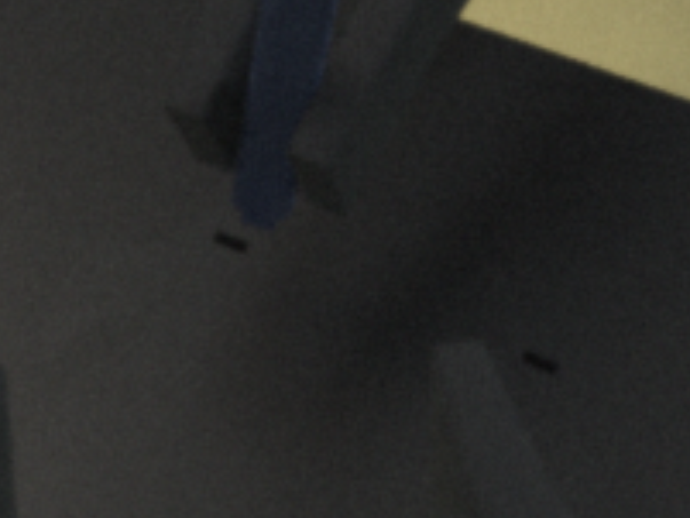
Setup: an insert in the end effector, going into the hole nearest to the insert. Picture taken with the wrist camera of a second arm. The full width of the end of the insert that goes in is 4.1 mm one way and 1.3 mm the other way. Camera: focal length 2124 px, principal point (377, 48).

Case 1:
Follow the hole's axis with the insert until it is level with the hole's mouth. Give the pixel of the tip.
(261, 262)
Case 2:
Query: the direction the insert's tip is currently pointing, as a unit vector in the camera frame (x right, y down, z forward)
[-0.13, 0.53, 0.84]
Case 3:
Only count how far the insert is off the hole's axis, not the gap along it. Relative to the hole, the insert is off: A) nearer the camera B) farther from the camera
A
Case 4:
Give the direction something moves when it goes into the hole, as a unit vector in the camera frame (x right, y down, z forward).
[-0.01, 0.58, 0.82]
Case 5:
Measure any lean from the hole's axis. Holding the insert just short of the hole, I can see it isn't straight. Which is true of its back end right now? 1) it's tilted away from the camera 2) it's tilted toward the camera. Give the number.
2
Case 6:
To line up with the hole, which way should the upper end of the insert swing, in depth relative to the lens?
Away from the lens
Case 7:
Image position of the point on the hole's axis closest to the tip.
(227, 202)
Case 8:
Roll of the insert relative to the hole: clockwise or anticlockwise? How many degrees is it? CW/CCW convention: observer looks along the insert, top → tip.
Hard to tell from this view: probably between 6° clockwise and 23° anticlockwise. I'd look again from closer, or from another side.
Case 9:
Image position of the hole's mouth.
(230, 242)
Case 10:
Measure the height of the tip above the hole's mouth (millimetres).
9.5
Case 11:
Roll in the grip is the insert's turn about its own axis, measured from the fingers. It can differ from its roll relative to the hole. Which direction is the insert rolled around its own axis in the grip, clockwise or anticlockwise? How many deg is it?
Can't tell exactly from this view: probably between 2° clockwise and 26° anticlockwise. I'd look again from closer, or from another side.
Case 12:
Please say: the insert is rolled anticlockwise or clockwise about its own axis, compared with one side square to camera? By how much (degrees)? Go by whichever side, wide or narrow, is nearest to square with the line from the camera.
Unclear from this view: probably between 18° clockwise and 10° anticlockwise. I'd look again from closer, or from another side.
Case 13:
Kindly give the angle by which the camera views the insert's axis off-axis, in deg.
28
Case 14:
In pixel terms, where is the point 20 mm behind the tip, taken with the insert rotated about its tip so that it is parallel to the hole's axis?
(252, 131)
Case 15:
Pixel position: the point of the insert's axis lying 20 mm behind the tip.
(273, 140)
